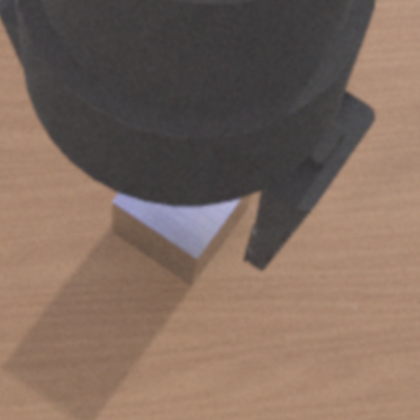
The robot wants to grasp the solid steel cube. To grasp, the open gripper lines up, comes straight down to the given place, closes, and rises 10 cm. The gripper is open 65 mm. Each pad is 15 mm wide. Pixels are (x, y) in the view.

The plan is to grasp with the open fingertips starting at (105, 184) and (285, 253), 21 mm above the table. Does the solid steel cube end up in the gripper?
Yes.
